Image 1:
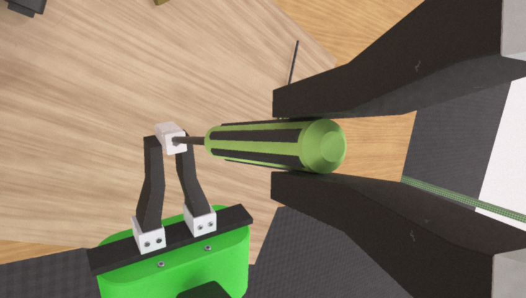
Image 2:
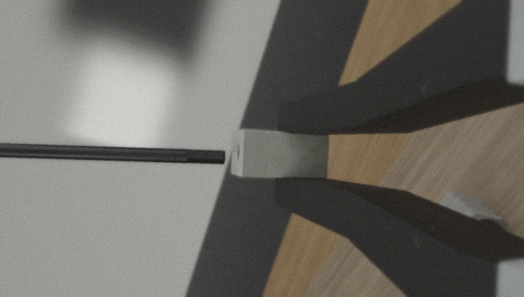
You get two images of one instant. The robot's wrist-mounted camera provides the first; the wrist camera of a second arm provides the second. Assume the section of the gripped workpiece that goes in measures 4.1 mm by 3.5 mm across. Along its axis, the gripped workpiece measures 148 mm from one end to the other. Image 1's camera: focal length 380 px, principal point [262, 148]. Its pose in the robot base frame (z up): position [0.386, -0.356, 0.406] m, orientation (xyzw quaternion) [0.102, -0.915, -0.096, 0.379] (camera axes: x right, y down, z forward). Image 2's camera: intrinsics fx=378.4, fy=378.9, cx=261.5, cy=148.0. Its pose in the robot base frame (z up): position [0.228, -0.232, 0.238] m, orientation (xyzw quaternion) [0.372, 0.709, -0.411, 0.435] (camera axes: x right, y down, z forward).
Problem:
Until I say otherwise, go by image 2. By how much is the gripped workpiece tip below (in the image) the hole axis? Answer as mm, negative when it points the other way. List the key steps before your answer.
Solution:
Tip at [225, 157], hole at [237, 152]
Gap along the axis ≈ 2.6 mm
Pushed straight in, it lands at [234, 157]
Its miss has a component of 5.4 px toward the bottom of the picture
Scale that way ≈ 3.7 px/mm
Offset = 5.4 / 3.7 = 1.5 mm
So: 1.5

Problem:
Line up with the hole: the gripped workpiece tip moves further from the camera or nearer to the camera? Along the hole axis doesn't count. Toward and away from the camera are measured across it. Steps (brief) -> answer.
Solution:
Image 2: tip at [225, 157], hole at [237, 152]
Image 1: tip at [174, 139], hole at [176, 143]
Let g be the gap along the axis, d the offset away from image 2's camera, and s the offset downward in image 2
s ≈ 1.5 mm
In image 2 it looks 3.3 mm out along the axis: 0.97 g + 0.23 d = 3.3
In image 1 it looks -2.1 mm out along the axis: 0.43 g - 0.74 d - 0.52 s = -2.1
Solving: g = 2.6 mm, d = 3.3 mm
So: nearer

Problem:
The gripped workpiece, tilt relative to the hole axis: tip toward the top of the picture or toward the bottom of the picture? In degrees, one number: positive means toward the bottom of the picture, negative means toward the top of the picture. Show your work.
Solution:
Tip at [225, 157]
50 mm back along its center line: [41, 151]
If it were straight, that would be at [14, 149]
The difference has a component of 1.9 px toward the bottom of the picture
At about 3.96 px/mm, that's 1.9 / 3.96 = 0.5 mm
Its back end leans asin(0.5 / 50) = 1° that way, so its tip points toward the top of the picture
So: -1

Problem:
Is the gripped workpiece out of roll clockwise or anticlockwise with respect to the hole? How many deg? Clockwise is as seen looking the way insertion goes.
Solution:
Can't tell exactly from this view: probably between 39° clockwise and 7° clockwise. A closer look or another angle would help.

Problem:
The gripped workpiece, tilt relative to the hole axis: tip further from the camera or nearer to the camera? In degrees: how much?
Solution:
17° nearer

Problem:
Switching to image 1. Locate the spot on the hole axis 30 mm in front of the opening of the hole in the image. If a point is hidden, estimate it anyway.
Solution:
[194, 160]

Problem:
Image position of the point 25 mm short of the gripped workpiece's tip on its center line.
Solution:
[186, 140]

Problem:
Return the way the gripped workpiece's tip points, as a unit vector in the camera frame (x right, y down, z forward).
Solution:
[-0.46, -0.03, 0.89]

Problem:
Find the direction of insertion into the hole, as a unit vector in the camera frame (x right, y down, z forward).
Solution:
[-0.50, -0.31, 0.81]

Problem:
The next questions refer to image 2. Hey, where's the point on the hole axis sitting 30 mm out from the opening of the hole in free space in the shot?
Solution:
[117, 147]

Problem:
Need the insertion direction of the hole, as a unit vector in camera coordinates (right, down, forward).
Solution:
[0.95, 0.05, 0.30]

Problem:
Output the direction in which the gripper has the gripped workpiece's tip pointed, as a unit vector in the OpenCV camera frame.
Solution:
[1.00, 0.03, 0.01]

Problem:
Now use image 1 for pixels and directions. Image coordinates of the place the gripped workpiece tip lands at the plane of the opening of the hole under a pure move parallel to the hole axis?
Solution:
[173, 138]

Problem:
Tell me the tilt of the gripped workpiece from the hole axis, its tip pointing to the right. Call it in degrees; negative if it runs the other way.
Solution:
1

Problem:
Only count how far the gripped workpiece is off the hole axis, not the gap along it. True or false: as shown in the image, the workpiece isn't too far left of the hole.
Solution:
False

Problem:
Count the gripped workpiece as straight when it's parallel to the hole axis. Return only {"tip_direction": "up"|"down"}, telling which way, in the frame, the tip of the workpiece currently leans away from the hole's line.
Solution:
{"tip_direction": "down"}

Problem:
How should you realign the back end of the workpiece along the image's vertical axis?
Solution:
Tilt it down
